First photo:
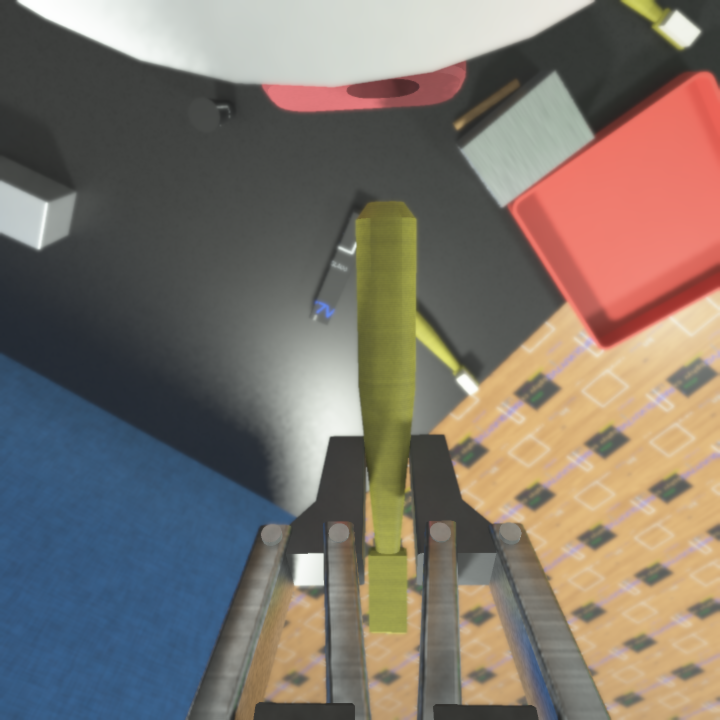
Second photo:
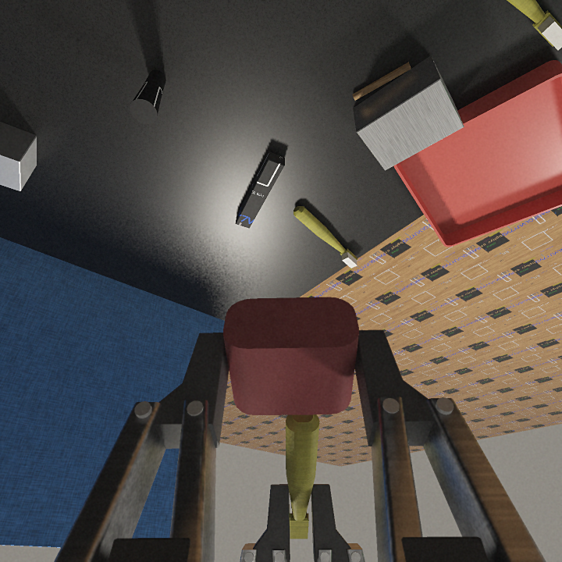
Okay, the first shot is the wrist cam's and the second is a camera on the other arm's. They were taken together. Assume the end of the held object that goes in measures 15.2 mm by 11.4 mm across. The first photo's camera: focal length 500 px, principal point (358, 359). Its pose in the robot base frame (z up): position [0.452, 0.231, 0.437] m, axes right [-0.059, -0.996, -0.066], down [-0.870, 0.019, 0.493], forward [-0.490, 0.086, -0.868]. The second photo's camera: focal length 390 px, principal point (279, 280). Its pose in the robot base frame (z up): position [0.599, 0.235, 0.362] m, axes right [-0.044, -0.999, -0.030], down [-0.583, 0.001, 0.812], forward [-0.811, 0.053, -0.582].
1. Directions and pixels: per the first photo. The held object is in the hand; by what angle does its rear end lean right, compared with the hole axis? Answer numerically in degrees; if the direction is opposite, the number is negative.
-1
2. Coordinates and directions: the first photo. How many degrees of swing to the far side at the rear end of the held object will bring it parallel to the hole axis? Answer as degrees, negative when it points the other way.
+1
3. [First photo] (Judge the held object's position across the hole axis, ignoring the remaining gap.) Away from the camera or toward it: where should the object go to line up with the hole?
Toward it
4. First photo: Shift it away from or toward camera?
Toward
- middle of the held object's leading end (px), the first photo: (385, 203)
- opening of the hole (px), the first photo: (382, 89)
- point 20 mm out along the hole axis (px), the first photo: (385, 182)
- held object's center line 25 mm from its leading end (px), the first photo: (386, 304)
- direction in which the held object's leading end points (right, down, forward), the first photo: [-0.02, -0.98, -0.18]
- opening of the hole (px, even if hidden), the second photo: (303, 394)
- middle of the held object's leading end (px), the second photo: (302, 415)
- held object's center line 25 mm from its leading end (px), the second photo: (301, 448)
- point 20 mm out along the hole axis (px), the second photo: (303, 424)
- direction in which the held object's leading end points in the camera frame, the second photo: [-0.01, -0.82, -0.57]
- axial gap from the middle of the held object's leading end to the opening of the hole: 23.9 mm
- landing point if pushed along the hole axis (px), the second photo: (302, 380)
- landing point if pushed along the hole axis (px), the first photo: (383, 98)
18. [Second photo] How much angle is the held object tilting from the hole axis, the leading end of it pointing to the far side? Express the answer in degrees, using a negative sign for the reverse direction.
+1
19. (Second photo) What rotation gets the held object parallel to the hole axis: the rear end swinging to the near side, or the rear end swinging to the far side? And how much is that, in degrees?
1° to the far side
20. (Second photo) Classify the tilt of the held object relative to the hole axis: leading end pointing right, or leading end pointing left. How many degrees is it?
1° right
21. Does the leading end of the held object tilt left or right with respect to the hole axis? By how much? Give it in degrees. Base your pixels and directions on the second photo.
1° right
